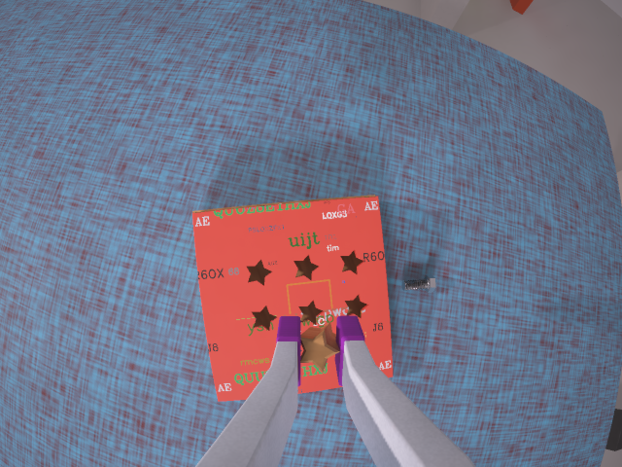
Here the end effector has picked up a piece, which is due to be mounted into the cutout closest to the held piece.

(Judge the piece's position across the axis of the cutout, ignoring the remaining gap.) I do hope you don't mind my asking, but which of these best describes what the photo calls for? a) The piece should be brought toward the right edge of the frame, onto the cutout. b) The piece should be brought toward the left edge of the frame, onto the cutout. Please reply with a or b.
a

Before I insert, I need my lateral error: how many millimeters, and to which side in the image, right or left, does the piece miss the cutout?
5.2 mm, left

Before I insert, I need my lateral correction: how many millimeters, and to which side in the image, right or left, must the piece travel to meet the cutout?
5.2 mm, right

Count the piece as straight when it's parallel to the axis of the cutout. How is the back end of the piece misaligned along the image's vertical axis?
Tilted up

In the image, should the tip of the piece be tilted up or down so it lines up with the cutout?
up

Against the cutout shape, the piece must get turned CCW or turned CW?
CCW

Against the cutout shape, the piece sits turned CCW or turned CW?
CW

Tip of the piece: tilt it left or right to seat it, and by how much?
Left by 14.5°

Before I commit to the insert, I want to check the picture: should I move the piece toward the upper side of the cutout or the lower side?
Move it toward the lower side in the picture.

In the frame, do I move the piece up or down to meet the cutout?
down

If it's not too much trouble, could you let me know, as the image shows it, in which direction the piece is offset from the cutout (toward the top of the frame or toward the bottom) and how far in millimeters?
Toward the top of the frame, 5.9 mm
